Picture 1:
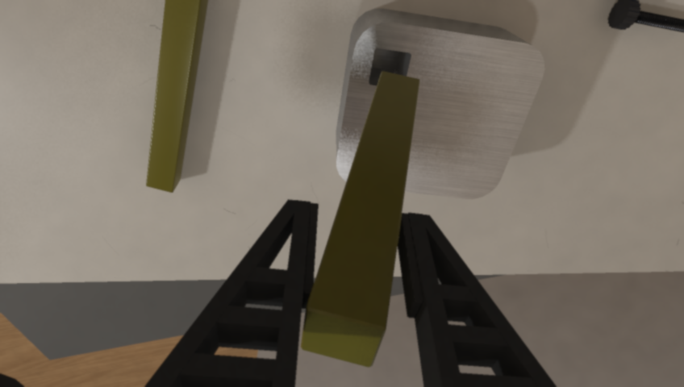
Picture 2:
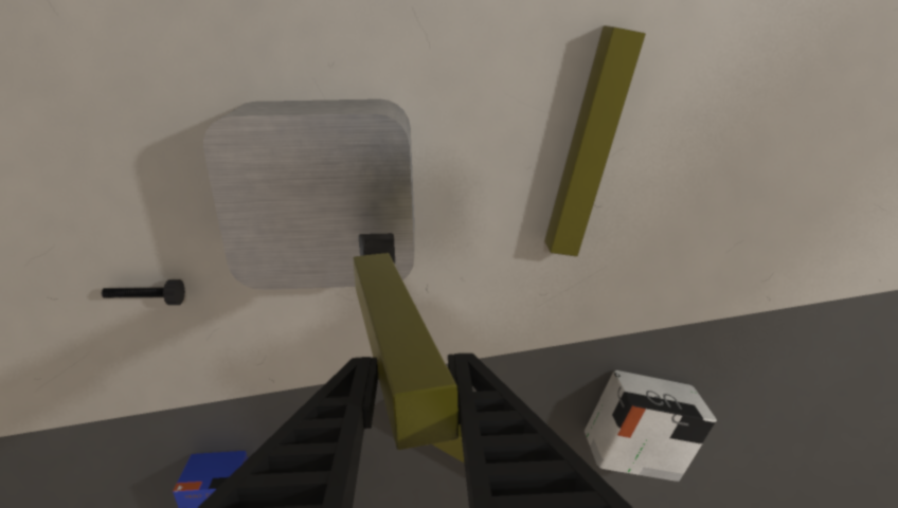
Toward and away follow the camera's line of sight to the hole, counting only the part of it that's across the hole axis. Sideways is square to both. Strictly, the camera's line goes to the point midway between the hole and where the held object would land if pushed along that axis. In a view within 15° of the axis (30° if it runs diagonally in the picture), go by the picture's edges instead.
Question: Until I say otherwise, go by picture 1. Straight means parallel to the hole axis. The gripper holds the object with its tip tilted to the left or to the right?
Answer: The tip is tilted to the right.
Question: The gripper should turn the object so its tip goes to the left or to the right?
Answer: So the tip goes to the left.
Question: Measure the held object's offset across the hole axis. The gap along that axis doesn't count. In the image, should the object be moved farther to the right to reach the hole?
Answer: Yes
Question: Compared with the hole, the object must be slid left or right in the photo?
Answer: Right
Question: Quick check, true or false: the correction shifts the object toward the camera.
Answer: True
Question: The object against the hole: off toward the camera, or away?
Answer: away
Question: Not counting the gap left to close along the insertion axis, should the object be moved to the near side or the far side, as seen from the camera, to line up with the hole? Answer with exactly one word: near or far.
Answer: near
